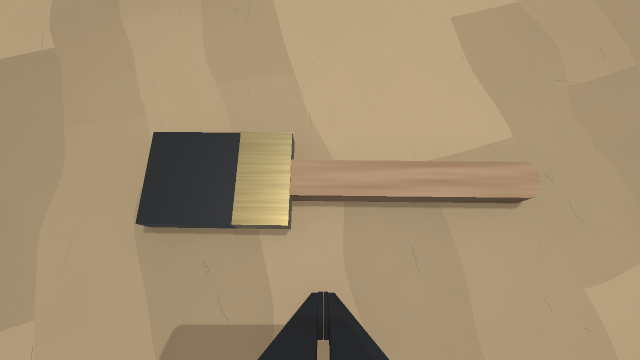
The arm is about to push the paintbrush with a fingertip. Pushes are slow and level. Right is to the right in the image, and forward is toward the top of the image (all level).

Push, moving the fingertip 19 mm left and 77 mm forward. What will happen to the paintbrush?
It slides along with almost no turn.
